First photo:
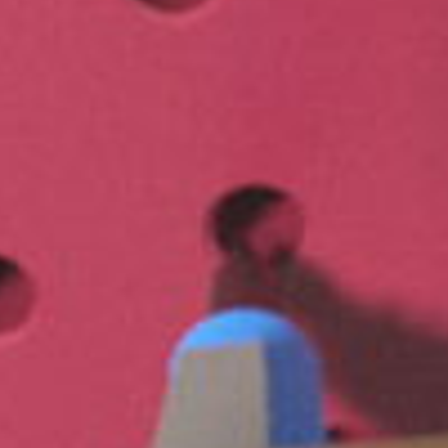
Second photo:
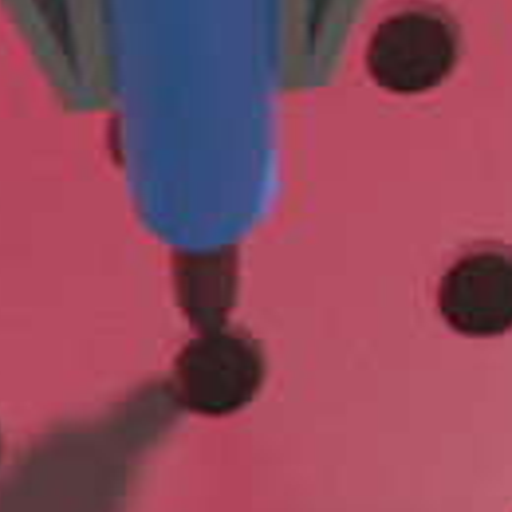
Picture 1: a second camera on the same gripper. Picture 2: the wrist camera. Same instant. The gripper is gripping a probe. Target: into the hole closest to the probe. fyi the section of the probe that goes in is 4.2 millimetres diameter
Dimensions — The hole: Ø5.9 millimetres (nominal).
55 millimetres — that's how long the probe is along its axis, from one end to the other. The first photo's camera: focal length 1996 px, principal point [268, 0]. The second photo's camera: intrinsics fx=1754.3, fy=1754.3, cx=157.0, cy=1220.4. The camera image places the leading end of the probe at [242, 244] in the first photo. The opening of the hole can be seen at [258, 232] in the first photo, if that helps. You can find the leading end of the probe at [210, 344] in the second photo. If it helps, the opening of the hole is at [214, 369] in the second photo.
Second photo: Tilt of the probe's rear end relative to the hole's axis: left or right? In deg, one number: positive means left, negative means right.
-1

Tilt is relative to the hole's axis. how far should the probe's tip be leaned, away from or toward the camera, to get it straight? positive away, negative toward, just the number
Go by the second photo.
-4°

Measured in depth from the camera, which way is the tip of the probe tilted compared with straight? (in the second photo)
Away from the camera
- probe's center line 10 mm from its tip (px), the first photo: [243, 319]
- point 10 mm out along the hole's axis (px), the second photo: [203, 271]
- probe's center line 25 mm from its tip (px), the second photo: [193, 77]
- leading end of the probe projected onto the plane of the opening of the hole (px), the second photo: [211, 355]
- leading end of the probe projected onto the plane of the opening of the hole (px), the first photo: [243, 235]
